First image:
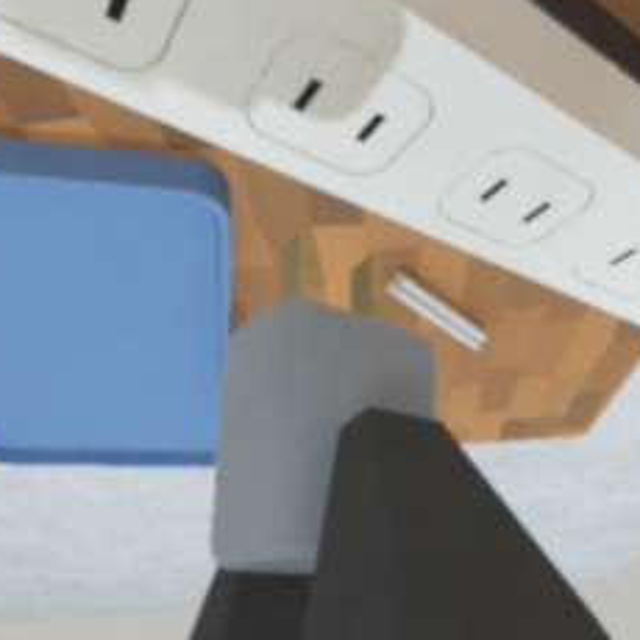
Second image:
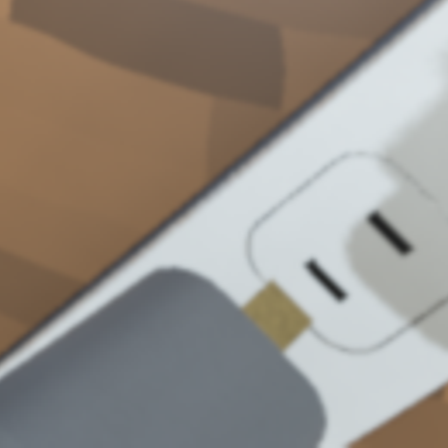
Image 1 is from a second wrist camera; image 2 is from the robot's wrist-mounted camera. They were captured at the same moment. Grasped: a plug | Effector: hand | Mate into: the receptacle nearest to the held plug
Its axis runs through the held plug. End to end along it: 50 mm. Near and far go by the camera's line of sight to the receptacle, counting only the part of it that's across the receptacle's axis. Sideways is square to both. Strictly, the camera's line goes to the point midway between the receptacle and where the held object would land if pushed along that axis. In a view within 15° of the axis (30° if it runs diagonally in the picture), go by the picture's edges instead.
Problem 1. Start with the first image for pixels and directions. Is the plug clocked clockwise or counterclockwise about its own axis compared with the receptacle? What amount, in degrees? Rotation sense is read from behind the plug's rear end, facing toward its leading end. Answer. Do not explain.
counterclockwise, 3 degrees
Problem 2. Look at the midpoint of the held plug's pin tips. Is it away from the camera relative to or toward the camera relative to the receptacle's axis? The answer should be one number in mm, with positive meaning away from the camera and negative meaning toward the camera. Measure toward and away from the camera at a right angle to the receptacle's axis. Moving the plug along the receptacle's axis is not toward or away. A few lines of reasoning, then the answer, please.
The first image: leading end at (331, 250), receptacle at (339, 112)
The second image: leading end at (257, 329), receptacle at (357, 257)
Let g be the gap along the axis, d the offset away from the first image's camera, and s the offset to the right in the first image
s ≈ -2.2 mm
In the first image it looks 19.9 mm out along the axis: 0.69 g + 0.72 d + 0.01 s = 19.9
In the second image it looks -4.4 mm across the axis (right is positive): -0.94 d + 0.34 s = -4.4
Solving: g = 24.8 mm, d = 3.9 mm
Final answer: 3.9
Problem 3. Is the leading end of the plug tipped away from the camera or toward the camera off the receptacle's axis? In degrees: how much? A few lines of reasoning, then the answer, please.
If it were straight, the plug would be seen about 54° from end-on
It's seen about 58° from end-on
Its rear end leans 58 - 54 = 4° away from the camera, so its leading end points toward the camera
Final answer: toward, 4 degrees
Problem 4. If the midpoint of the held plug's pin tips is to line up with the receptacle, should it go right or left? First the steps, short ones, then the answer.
Leading end at (331, 250), receptacle at (339, 112)
Gap along the axis ≈ 24.8 mm
Pushed straight in, it lands at (327, 130)
Its miss has a component of 12.9 px left
Scale that way ≈ 5.85 px/mm
Offset = 12.9 / 5.85 = 2.2 mm
Final answer: right
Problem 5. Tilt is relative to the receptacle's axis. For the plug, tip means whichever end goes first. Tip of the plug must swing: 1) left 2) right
1
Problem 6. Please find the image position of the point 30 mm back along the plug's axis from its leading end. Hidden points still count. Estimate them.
(328, 430)
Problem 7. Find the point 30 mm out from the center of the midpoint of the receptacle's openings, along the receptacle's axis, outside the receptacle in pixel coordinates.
(345, 263)
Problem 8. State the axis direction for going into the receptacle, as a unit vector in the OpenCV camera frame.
[-0.04, -0.93, 0.36]
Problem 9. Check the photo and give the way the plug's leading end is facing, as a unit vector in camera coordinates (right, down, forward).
[0.00, -0.96, 0.30]
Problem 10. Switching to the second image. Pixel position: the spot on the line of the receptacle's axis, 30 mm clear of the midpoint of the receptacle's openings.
(271, 380)
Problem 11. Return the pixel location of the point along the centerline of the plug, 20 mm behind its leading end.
(168, 413)
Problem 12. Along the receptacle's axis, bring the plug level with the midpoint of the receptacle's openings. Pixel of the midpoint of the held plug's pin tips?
(331, 234)
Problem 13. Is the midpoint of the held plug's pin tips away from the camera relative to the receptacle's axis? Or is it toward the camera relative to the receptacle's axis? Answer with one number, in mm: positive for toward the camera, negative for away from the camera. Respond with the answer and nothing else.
0.7
